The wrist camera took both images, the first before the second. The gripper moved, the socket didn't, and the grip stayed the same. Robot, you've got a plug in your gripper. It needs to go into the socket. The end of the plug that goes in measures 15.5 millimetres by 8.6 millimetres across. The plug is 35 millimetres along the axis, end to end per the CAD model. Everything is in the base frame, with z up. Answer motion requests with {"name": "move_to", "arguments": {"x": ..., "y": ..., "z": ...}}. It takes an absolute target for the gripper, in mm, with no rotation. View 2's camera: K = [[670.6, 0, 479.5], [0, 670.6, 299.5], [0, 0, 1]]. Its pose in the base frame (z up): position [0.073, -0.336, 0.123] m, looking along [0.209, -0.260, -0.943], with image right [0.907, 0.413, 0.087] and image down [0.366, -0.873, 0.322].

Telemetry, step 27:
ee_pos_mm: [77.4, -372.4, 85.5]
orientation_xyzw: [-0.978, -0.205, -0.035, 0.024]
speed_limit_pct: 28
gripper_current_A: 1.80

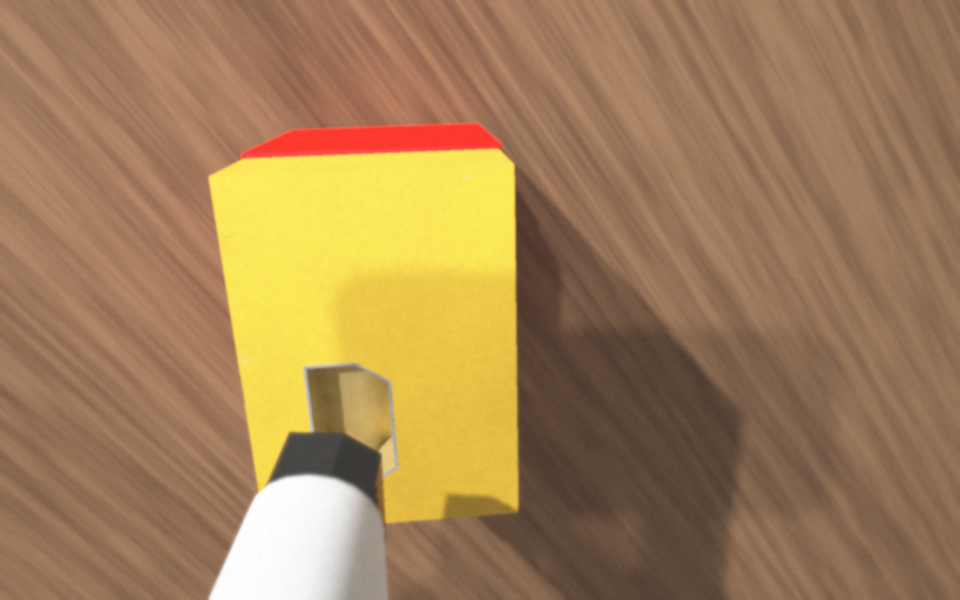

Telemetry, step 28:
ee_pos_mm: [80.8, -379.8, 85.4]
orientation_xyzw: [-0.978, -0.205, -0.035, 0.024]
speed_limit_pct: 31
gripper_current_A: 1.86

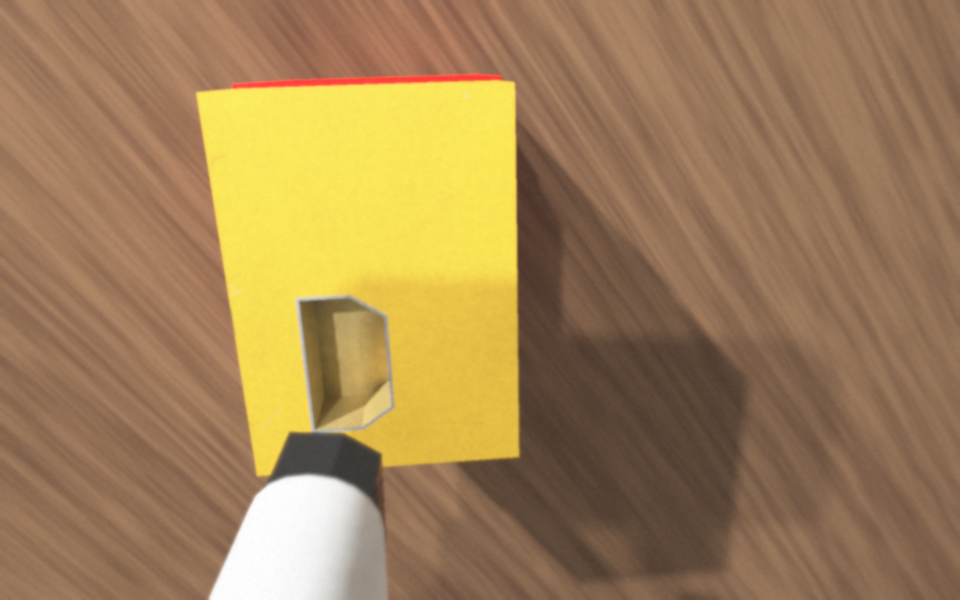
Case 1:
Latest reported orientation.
[-0.978, -0.205, -0.035, 0.024]
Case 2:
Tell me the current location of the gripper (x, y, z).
[80.8, -379.8, 85.4]
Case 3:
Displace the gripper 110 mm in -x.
{"name": "move_to", "arguments": {"x": -29.2, "y": -379.8, "z": 85.4}}
